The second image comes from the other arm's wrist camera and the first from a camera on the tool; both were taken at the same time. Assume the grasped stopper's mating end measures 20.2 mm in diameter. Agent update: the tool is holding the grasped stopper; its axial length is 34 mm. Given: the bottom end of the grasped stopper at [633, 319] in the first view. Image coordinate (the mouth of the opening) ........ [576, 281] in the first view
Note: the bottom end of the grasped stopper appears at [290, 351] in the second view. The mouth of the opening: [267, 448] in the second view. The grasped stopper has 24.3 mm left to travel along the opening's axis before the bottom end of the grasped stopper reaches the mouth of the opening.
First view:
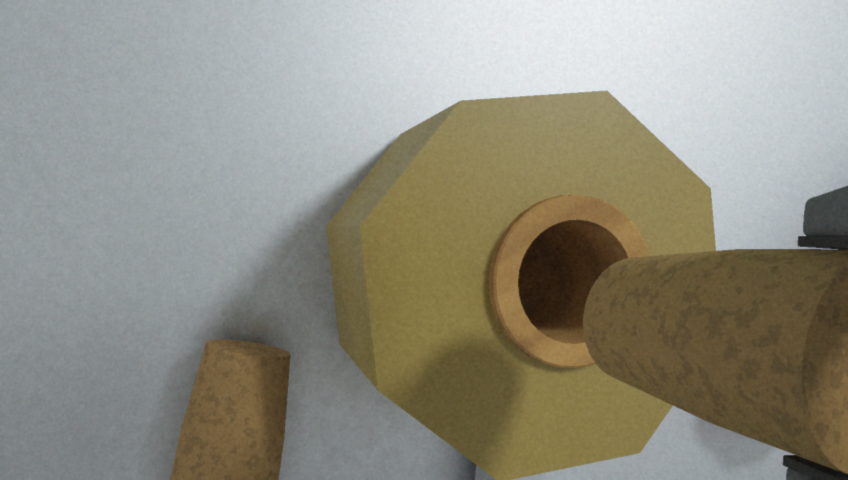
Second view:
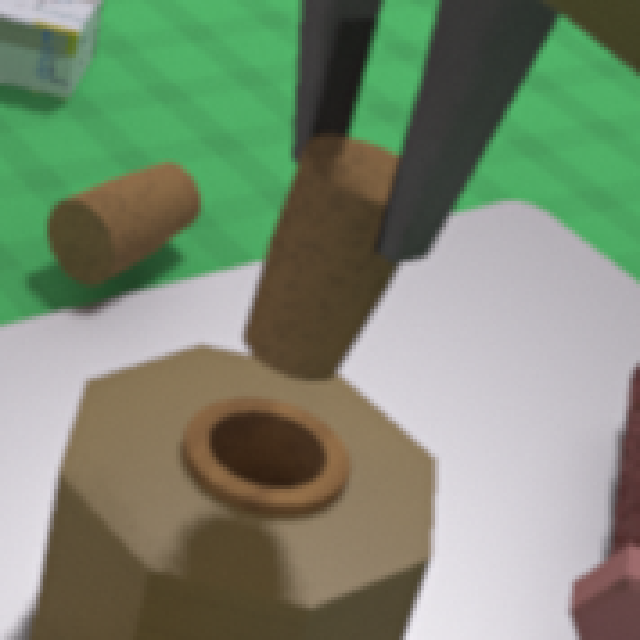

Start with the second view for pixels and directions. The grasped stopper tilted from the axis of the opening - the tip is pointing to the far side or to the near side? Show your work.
If it were straight, the grasped stopper would be seen about 55° from end-on
It's seen about 62° from end-on
Its tail end leans 62 - 55 = 7° to the far side, so its tip points to the near side
Final answer: near side

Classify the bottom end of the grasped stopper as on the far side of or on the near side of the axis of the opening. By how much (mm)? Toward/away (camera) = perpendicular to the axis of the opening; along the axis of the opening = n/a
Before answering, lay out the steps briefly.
The second view: tip at [290, 351], opening at [267, 448]
The first view: tip at [633, 319], opening at [576, 281]
Let g be the gap along the axis, d the offset away from the second view's camera, and s the offset to the right in the second view
s ≈ -0.3 mm
In the second view it looks 16.4 mm out along the axis: 0.79 g + 0.62 d = 16.4
In the first view it looks 3.6 mm across the axis (down is positive): -0.85 d + 0.52 s = 3.6
Solving: g = 24.2 mm, d = -4.4 mm
Final answer: near side, 4.4 mm

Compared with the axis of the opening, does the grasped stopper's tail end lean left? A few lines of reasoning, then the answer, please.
Tip at [290, 351]
30 mm back along its center line: [359, 195]
If it were straight, that would be at [329, 197]
The difference has a component of 28.3 px right
At about 6.54 px/mm, that's 28.3 / 6.54 = 4.3 mm
Its tail end leans asin(4.3 / 30) = 8° that way, so its tip points left
Final answer: no

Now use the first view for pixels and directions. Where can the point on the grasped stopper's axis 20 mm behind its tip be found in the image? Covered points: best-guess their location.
[754, 341]

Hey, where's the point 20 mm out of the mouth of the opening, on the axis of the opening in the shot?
[638, 292]

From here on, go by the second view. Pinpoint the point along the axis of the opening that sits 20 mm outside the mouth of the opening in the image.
[290, 357]

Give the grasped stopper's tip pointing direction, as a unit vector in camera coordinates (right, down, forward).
[-0.28, 0.82, 0.50]

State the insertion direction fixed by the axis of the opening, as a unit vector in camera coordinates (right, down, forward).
[-0.11, 0.80, 0.59]

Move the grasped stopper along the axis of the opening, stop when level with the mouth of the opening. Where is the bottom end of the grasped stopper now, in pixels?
[262, 464]

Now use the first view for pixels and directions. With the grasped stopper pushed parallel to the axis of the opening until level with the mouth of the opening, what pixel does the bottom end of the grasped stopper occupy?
[558, 301]

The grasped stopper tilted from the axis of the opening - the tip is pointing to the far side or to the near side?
near side

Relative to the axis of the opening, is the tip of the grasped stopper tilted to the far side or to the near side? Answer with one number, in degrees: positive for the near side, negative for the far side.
11
